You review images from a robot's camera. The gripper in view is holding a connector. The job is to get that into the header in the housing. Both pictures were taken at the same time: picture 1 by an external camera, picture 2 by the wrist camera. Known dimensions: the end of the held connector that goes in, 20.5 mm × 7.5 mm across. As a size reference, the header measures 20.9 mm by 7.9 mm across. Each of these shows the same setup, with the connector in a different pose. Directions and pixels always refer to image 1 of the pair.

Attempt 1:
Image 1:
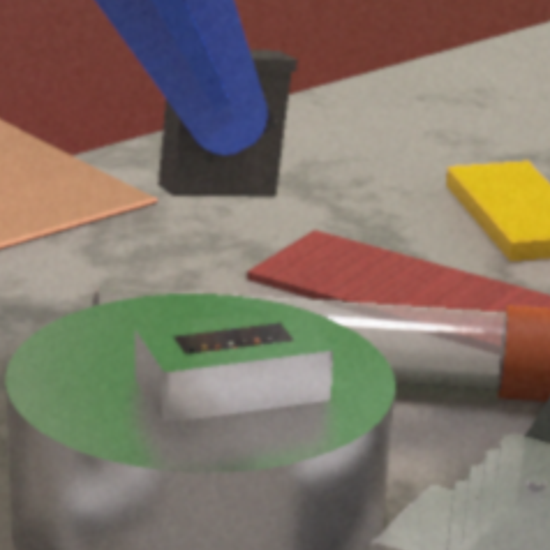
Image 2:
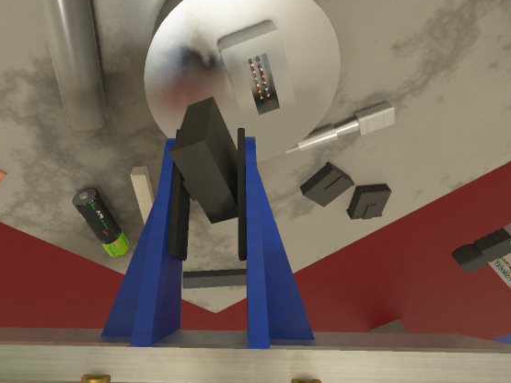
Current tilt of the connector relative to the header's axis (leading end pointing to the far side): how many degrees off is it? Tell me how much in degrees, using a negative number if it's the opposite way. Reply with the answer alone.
-8

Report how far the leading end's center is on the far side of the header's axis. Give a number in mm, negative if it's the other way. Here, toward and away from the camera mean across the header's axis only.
+17.5

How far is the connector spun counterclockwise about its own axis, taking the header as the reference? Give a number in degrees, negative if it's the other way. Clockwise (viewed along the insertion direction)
+3

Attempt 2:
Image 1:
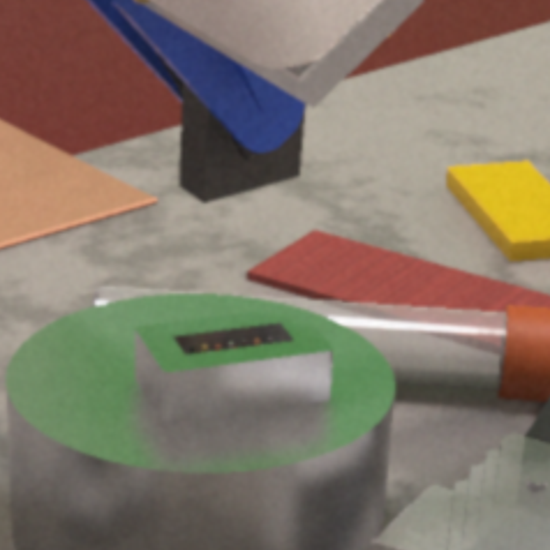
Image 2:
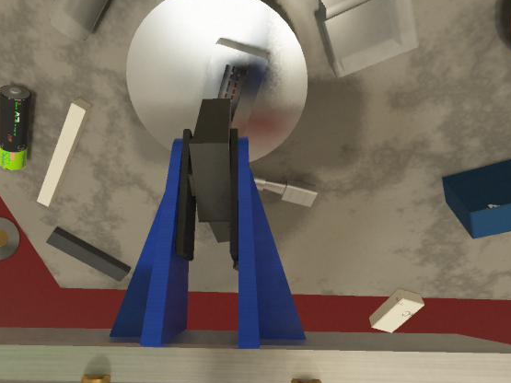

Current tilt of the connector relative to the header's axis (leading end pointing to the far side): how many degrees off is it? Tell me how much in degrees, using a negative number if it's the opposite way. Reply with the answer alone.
+4

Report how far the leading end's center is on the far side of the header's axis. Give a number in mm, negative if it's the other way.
0.0

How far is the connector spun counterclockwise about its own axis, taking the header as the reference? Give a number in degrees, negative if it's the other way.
+17

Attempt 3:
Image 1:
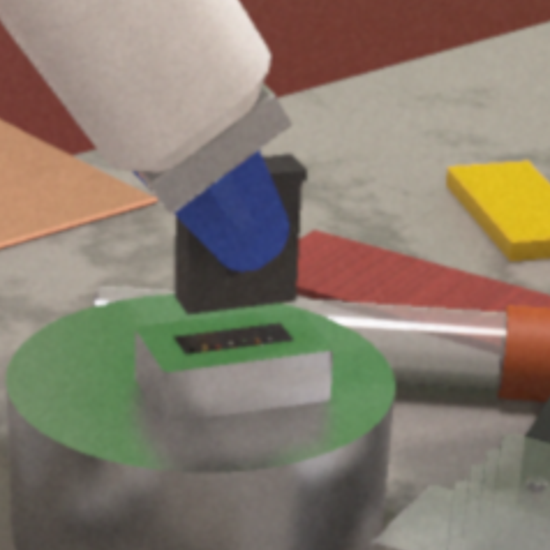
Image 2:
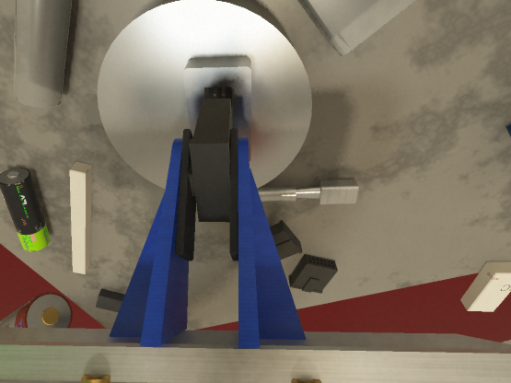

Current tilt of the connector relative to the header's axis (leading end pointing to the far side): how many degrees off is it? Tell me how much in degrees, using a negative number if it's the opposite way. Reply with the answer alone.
0

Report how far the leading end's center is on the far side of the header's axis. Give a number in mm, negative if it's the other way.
-0.2

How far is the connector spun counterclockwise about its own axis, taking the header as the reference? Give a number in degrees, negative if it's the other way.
0

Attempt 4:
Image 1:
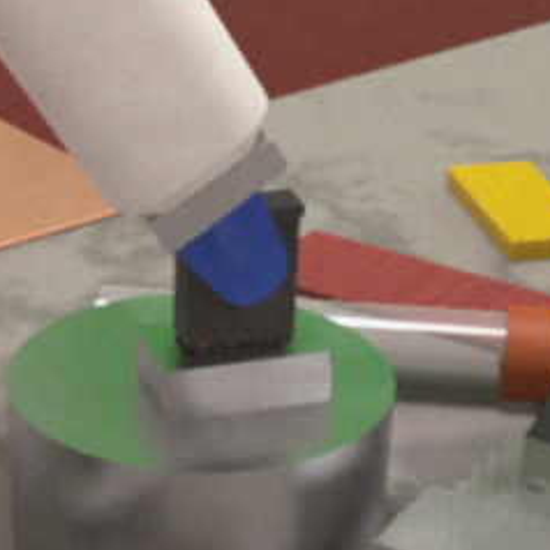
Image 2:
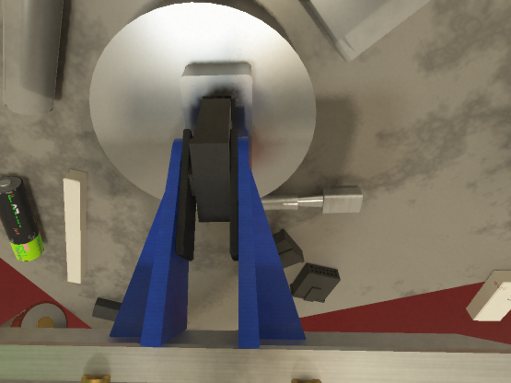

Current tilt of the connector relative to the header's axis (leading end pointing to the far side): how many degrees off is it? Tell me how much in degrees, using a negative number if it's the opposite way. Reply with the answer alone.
0

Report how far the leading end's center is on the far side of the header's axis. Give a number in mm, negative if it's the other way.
0.0

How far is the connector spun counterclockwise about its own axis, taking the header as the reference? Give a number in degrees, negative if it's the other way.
0

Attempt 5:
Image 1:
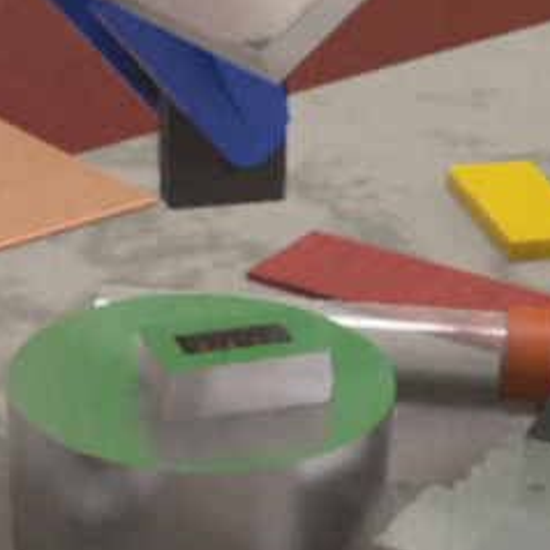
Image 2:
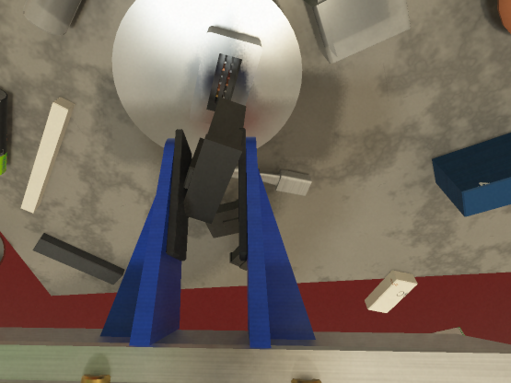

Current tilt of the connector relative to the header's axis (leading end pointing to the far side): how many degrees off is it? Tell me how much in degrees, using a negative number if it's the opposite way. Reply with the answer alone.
-4

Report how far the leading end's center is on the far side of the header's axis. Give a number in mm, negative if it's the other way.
-2.6

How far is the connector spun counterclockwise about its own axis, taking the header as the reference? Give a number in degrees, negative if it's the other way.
-4

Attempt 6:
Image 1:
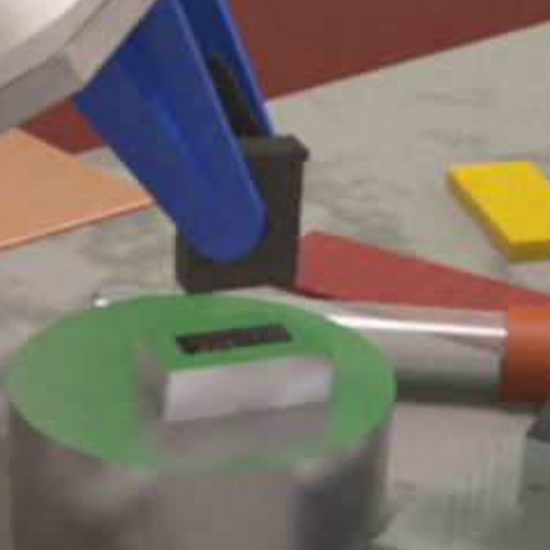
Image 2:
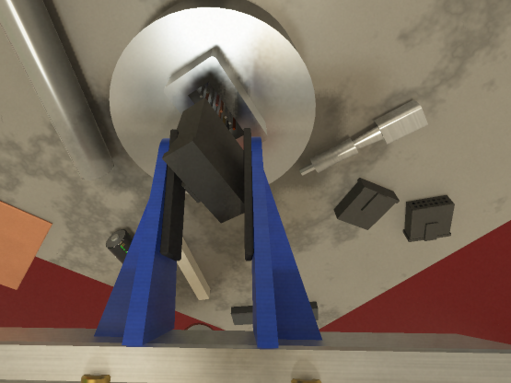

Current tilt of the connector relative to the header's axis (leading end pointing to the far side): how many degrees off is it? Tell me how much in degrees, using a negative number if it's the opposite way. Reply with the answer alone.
0

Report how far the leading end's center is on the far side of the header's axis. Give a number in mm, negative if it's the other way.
0.0

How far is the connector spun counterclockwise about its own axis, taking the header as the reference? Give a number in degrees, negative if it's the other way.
0
